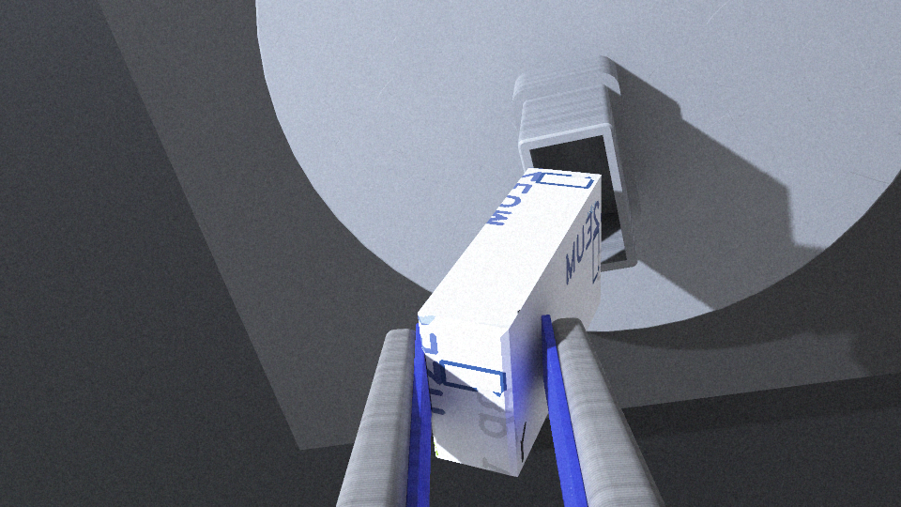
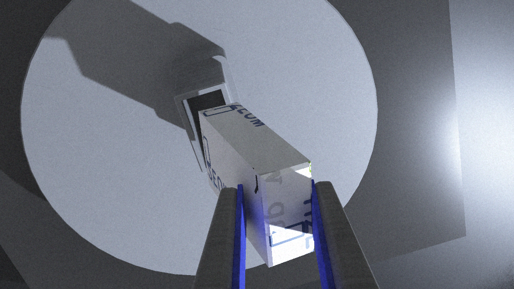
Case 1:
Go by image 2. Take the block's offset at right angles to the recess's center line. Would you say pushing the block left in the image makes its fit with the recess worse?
No

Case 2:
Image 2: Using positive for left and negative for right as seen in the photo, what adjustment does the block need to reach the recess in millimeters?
+2.0 mm

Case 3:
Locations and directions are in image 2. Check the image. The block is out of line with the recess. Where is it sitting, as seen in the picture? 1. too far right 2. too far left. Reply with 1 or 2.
1

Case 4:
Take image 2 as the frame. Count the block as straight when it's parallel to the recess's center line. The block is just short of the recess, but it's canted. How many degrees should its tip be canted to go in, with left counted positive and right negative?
-17°

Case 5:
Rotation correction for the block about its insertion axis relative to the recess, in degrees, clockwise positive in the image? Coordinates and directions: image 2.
-11

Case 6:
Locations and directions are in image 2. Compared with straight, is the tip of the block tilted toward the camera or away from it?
The tip is tilted 2° away from the camera.
